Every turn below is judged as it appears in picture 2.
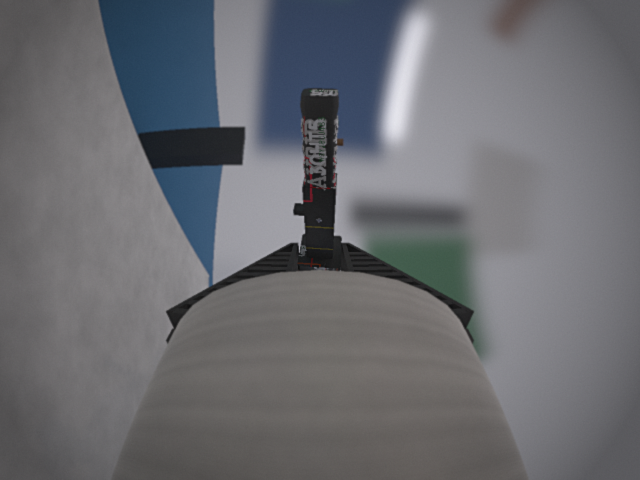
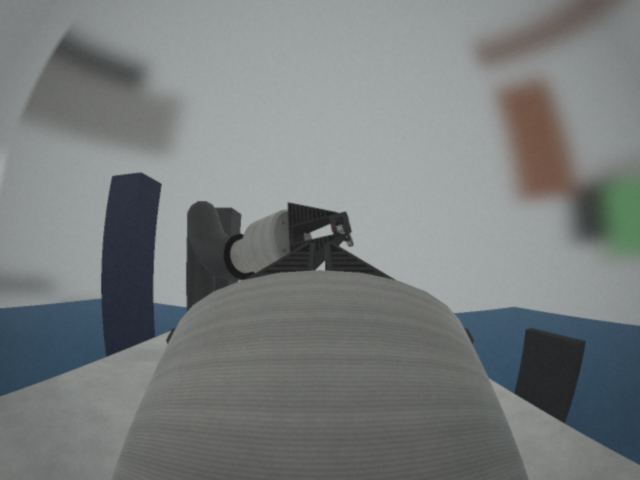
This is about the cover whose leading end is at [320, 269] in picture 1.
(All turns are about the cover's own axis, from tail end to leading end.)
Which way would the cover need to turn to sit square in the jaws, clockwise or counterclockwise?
Clockwise
